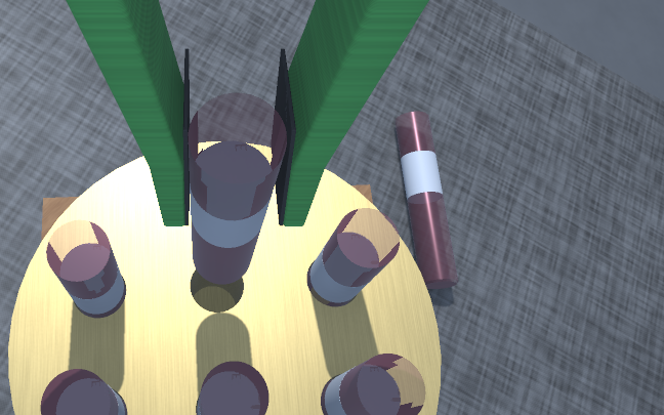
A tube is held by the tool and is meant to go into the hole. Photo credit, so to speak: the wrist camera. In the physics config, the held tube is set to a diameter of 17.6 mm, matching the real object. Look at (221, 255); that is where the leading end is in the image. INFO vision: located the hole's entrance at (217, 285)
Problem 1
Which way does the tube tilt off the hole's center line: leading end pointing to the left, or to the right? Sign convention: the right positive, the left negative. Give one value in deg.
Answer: 1.0
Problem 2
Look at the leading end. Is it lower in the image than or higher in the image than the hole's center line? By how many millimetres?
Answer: 1.0 mm higher
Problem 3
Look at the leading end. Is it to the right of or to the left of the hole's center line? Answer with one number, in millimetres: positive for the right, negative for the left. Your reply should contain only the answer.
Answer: 0.0
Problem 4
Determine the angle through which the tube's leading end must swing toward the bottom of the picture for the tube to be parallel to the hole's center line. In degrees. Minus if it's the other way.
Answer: 2.3
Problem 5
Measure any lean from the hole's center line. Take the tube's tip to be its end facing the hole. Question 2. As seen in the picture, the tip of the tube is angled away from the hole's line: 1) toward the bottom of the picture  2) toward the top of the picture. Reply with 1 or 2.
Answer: 2
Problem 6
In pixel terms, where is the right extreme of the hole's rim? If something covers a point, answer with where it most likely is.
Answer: (243, 285)
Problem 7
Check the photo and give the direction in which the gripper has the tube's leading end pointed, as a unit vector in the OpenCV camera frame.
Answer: [0.00, 0.35, 0.94]
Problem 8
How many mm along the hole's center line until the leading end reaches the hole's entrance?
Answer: Can't tell exactly when looking along the axis: probably 20 to 46 mm. A side view would help.
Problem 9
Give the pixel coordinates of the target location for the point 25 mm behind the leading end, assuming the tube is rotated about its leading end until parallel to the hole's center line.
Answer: (226, 230)
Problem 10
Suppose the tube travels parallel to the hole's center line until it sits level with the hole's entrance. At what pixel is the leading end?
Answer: (217, 282)
